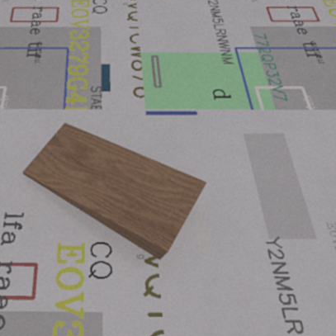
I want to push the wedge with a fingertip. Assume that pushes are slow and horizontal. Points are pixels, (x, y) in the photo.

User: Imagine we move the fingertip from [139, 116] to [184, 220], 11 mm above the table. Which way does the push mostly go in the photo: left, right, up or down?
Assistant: down

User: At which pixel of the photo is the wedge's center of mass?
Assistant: [125, 190]

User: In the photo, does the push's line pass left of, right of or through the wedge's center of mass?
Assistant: Right of it

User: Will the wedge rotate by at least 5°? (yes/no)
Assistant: yes
